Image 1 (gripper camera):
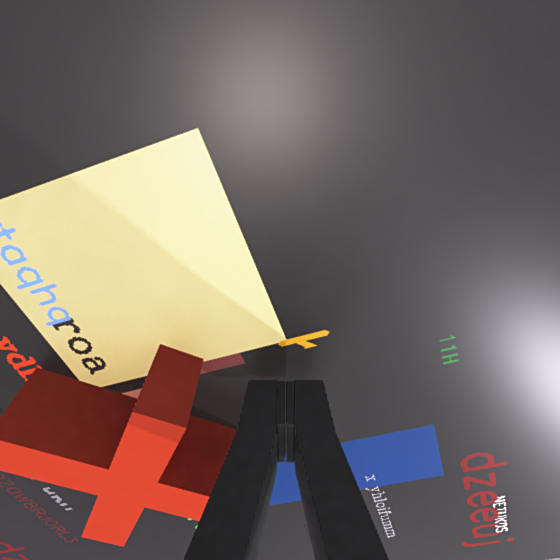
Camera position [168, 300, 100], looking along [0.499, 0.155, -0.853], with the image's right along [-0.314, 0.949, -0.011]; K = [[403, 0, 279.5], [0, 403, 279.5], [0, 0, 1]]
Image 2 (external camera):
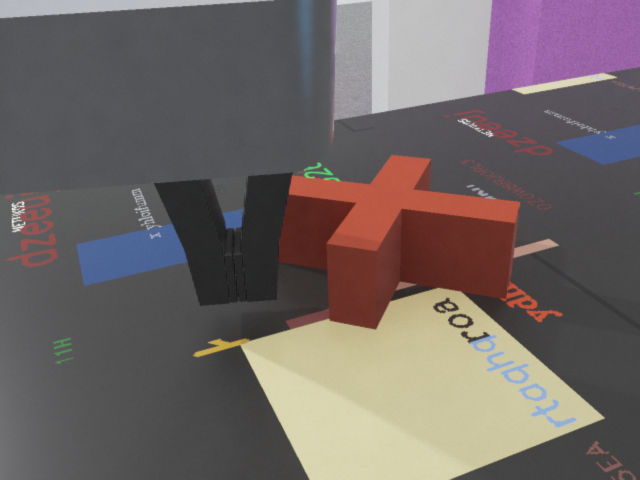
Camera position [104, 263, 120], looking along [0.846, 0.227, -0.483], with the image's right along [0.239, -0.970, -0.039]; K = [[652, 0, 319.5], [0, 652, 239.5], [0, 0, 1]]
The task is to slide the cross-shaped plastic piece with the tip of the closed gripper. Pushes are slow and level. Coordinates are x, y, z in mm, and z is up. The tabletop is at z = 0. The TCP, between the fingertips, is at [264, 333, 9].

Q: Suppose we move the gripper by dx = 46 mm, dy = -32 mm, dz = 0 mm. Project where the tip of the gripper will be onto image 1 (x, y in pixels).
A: [163, 461]

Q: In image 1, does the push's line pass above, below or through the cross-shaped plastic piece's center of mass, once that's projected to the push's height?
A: Below it

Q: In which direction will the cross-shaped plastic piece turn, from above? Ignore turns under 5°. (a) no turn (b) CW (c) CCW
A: b
